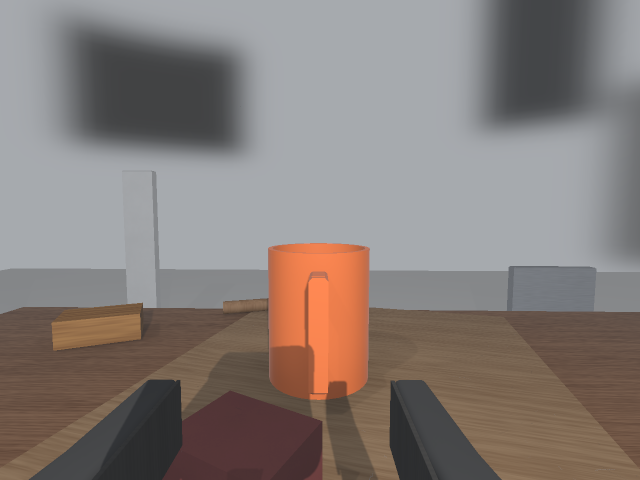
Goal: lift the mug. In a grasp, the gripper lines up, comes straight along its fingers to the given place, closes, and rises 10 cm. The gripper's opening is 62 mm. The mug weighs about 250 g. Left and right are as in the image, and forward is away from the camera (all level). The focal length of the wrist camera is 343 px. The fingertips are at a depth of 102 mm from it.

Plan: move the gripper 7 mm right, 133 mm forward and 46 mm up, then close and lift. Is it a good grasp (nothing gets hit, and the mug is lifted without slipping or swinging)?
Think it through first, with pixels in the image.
Open fingertips: (269, 232) and (361, 232)
Their height above the table: 118 mm
Way in: clear.
Between the pads: nothing. They close 16 mm to the side of it.
Answer: No

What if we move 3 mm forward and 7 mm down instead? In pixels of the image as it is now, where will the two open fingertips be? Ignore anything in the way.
(186, 427) and (387, 427)

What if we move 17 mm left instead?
(124, 412) and (332, 412)

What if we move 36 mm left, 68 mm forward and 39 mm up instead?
(160, 254) and (288, 255)
